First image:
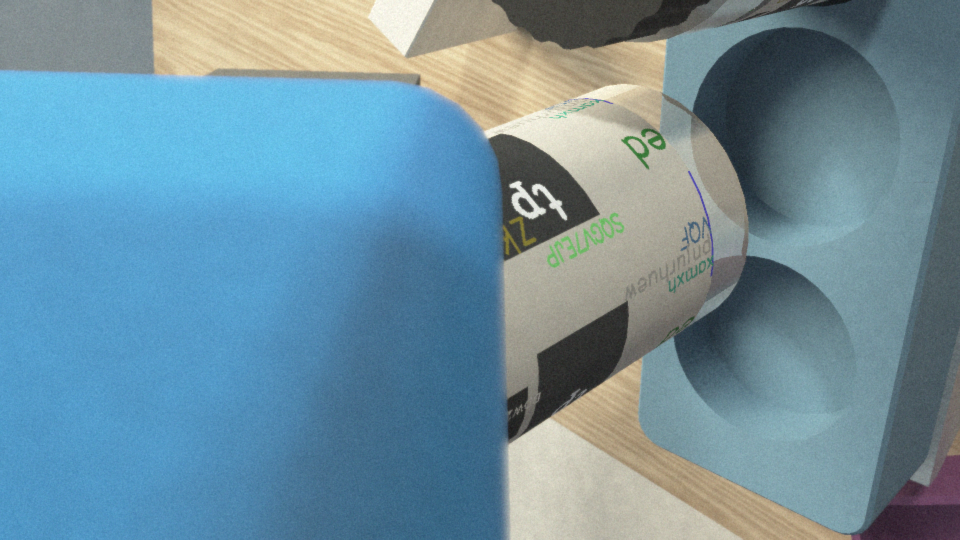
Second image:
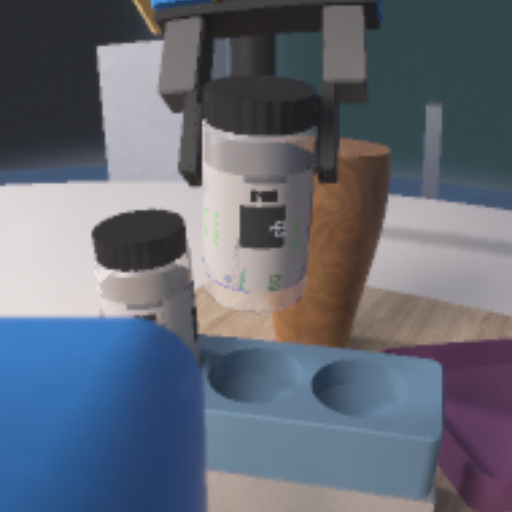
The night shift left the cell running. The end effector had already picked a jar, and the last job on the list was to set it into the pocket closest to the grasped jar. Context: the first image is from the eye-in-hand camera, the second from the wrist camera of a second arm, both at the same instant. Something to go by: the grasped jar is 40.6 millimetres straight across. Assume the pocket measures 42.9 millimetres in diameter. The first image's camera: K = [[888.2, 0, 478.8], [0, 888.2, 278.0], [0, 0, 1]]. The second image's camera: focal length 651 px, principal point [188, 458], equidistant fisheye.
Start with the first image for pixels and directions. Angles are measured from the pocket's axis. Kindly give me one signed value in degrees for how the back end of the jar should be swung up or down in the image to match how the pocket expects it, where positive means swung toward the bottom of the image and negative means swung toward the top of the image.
-2.0°
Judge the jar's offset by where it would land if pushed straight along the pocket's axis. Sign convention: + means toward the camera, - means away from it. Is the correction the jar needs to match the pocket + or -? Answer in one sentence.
The correction is +.
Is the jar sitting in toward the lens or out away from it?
out
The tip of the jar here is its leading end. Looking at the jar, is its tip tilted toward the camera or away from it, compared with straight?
toward
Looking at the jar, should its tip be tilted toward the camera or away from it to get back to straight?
away
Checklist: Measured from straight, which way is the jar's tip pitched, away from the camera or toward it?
The tip is pitched 5.9° toward the camera.
